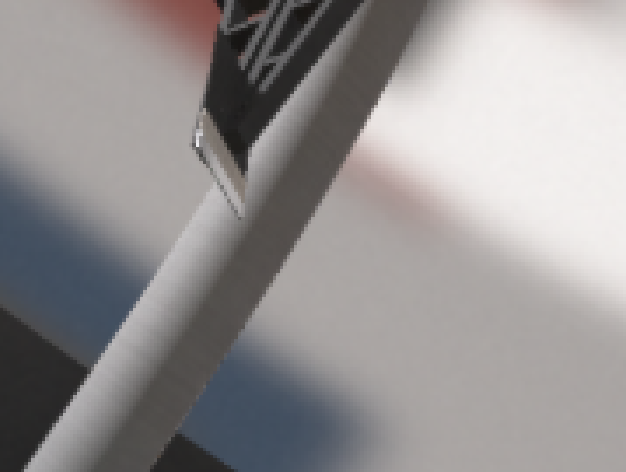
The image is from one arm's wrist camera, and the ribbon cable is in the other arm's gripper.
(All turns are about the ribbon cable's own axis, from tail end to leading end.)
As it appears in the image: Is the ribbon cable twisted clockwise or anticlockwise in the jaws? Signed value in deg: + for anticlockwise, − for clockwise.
-15

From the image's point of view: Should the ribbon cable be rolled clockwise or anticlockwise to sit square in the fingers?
anticlockwise

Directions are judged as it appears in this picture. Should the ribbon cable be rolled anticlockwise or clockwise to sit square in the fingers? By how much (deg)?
15° anticlockwise
